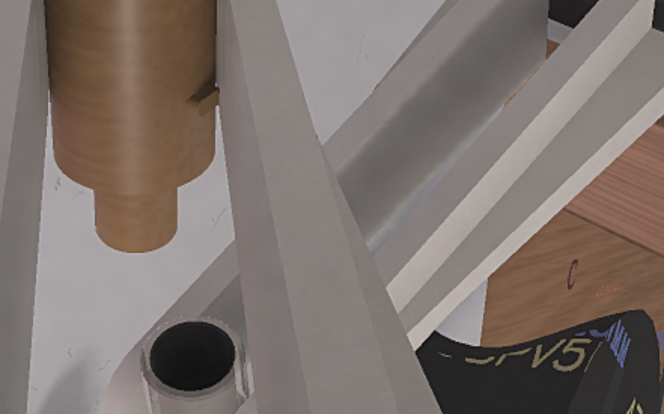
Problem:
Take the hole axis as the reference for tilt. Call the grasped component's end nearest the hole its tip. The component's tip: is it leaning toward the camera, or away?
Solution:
toward

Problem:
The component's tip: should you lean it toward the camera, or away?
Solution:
away

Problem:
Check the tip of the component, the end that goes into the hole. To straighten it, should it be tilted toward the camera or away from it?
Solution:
Away from it

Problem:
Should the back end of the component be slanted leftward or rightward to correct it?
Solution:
It should be slanted leftward.

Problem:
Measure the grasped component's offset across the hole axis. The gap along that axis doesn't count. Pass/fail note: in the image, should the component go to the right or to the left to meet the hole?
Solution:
To the right

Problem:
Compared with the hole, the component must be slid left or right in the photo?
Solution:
Right

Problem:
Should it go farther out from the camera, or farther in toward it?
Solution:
Farther in toward the camera, 2.5 mm.
